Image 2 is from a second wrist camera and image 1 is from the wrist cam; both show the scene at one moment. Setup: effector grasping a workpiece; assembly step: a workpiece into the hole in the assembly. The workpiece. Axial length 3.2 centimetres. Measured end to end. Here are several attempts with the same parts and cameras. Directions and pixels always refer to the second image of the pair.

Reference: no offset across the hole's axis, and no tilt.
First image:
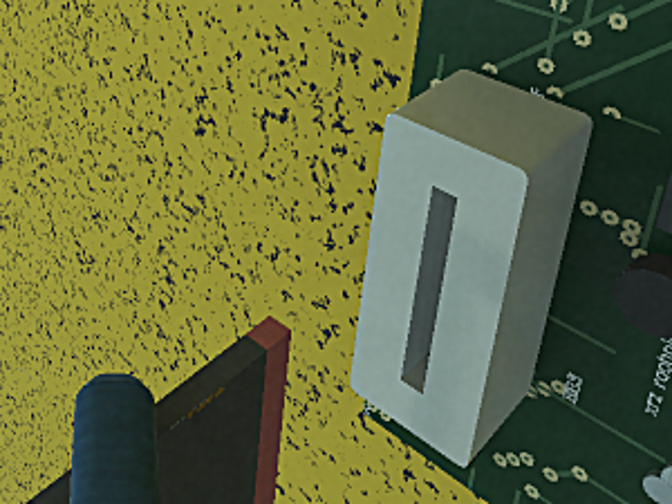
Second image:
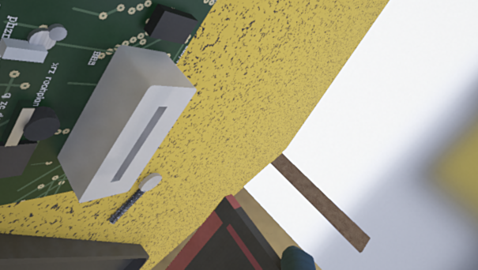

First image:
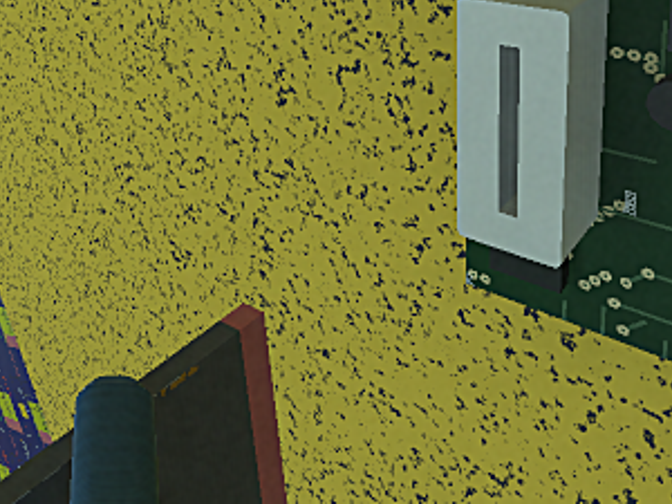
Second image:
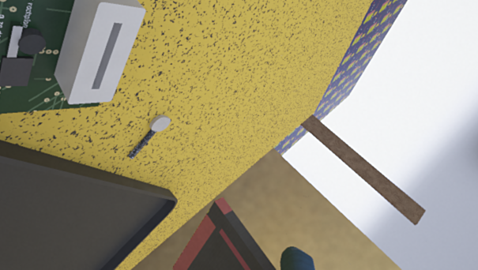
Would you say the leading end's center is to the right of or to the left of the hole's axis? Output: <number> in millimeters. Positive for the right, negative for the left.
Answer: -4.3
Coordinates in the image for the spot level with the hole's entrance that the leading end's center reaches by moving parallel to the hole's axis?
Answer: (87, 57)

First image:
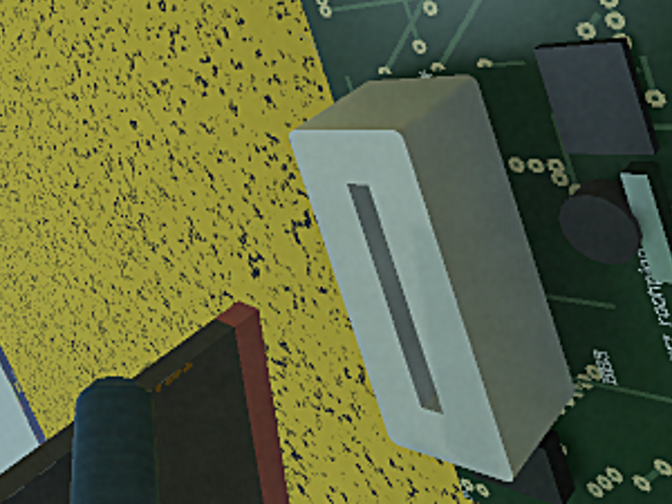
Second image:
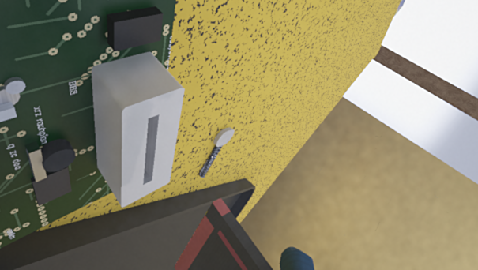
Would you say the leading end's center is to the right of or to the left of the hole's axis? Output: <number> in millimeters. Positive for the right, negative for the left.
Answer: -2.3
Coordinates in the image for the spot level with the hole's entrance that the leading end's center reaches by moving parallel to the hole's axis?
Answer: (141, 158)
